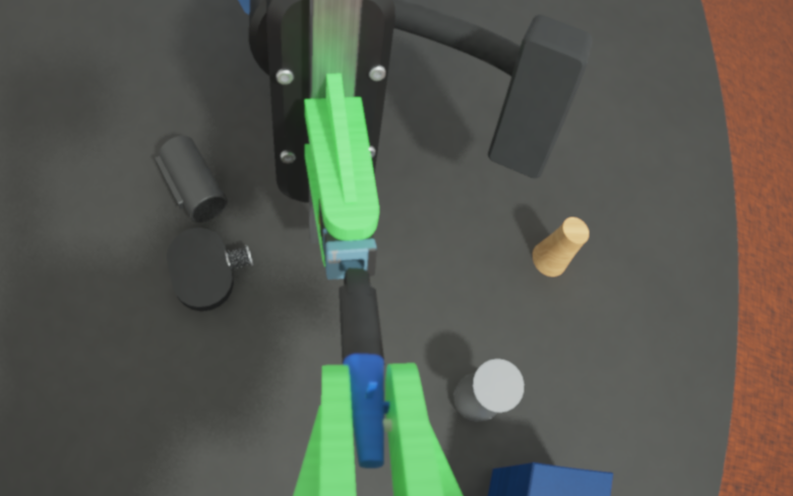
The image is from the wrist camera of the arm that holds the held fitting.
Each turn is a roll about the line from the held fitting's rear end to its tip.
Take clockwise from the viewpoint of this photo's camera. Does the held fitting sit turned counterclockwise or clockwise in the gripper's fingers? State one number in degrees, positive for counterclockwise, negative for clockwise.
-6.0
